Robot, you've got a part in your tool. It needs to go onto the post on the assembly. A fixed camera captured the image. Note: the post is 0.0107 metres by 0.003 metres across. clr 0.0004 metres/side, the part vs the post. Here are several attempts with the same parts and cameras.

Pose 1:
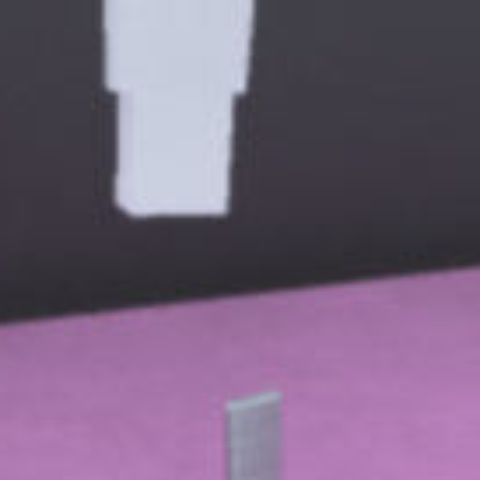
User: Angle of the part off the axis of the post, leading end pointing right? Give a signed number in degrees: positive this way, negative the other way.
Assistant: -4

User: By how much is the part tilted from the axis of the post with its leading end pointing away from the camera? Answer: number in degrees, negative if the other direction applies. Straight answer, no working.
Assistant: 0

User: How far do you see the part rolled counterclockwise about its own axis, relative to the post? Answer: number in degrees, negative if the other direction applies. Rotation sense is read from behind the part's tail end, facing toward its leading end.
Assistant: -18

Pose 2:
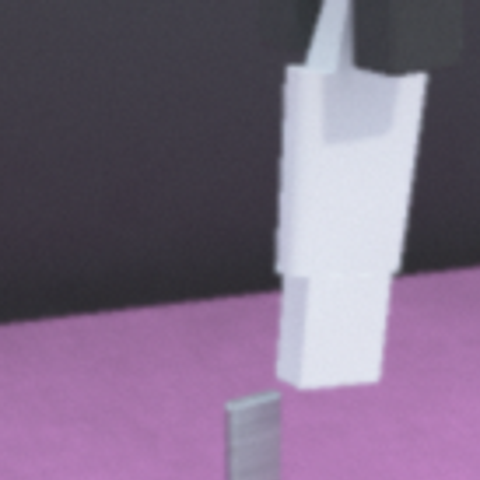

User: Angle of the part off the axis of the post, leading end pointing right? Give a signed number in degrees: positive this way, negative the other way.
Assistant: -4

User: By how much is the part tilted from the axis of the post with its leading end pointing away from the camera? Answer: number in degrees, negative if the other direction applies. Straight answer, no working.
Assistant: -4

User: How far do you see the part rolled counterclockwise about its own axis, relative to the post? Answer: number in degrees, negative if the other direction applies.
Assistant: -6

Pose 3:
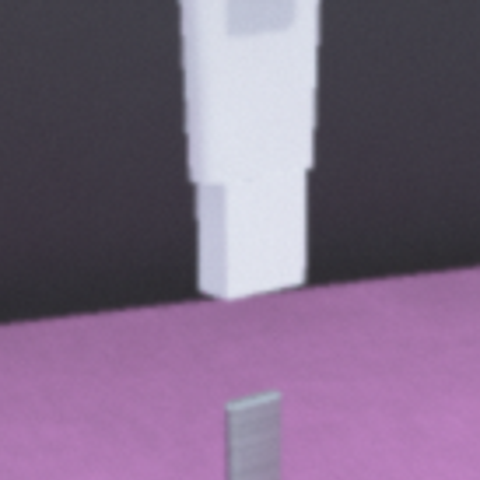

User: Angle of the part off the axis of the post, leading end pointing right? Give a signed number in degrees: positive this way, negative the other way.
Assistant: 0

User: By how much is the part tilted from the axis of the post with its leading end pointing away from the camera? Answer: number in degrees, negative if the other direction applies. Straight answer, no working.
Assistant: 0

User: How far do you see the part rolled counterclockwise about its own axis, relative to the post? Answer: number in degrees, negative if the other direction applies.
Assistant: 0

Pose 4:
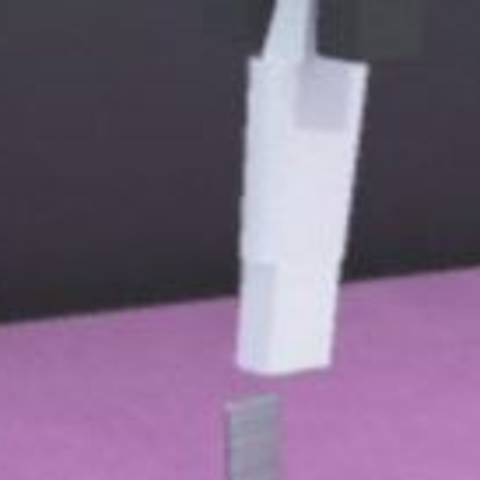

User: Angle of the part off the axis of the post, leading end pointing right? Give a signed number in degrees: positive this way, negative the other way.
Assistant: -5

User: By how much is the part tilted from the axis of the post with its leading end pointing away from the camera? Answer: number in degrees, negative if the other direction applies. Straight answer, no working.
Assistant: -6

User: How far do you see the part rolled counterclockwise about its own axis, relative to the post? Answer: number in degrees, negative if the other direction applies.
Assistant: 10
